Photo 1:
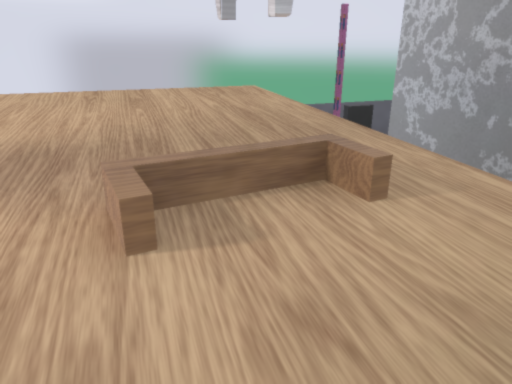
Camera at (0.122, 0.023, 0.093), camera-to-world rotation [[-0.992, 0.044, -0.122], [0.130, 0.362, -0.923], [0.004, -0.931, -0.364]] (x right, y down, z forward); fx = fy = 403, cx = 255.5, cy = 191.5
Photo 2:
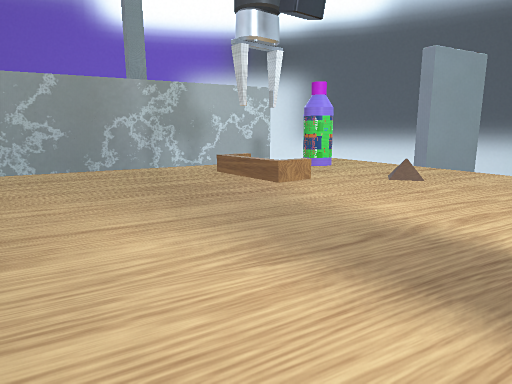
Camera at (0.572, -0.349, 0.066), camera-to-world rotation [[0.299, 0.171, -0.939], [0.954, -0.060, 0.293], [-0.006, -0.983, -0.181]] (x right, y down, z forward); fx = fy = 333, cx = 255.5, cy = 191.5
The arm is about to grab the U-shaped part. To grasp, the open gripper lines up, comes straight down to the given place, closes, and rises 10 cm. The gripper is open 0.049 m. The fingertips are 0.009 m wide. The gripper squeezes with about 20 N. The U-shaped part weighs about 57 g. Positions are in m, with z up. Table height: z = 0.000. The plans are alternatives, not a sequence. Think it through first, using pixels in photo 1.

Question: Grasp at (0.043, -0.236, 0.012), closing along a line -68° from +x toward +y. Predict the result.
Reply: Open fingertips: (299, 151) and (344, 169)
Their height above the table: 0.012 m
Way in: a finger hits the U-shaped part at (352, 145).
Answer: A finger hits the U-shaped part on the way in.

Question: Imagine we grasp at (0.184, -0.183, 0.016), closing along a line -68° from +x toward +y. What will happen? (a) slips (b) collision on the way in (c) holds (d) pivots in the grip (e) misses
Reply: Open fingertips: (81, 176) and (95, 206)
Their height above the table: 0.016 m
Way in: clear.
Between the pads: nothing. They close 0.004 m to the side of it.
Answer: e

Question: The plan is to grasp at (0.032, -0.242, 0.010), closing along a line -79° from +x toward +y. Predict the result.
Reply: Open fingertips: (318, 151) and (351, 170)
Their height above the table: 0.010 m
Way in: a finger hits the U-shaped part at (360, 144).
Answer: A finger hits the U-shaped part on the way in.
